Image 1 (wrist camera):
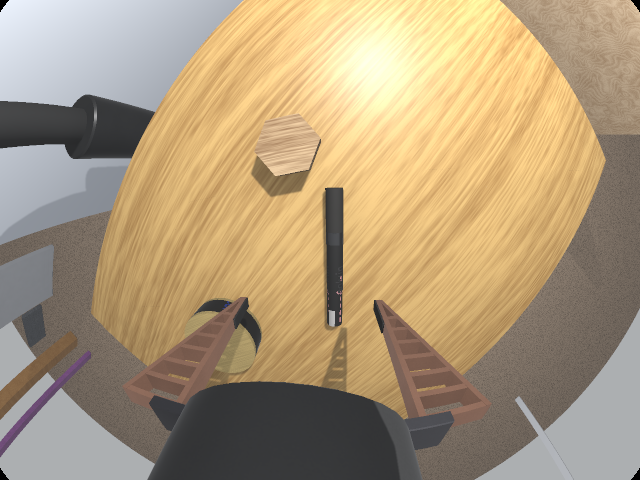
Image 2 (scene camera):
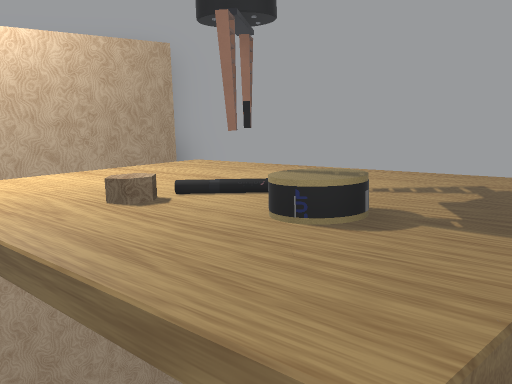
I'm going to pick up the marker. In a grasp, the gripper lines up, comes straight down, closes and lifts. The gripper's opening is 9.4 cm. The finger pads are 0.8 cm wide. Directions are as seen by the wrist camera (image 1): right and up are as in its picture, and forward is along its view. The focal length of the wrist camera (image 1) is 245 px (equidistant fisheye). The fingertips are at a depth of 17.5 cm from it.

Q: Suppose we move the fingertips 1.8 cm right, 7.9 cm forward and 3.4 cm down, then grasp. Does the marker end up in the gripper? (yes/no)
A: yes

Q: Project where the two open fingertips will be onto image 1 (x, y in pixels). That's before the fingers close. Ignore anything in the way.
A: [286, 314] and [372, 315]

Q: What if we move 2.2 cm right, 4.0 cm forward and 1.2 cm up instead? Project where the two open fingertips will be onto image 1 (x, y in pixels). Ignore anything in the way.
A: [283, 279] and [387, 279]

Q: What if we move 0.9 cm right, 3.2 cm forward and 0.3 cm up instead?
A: [268, 290] and [376, 291]

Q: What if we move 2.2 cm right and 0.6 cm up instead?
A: [276, 294] and [401, 295]

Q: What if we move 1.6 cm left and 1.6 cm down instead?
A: [231, 320] and [352, 325]

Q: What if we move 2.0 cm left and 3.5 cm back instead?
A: [205, 312] and [353, 320]

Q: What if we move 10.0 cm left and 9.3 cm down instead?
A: [162, 382] and [250, 401]

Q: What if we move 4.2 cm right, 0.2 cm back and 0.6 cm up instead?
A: [303, 296] and [427, 294]

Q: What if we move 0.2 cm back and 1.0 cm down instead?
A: [248, 315] and [373, 318]
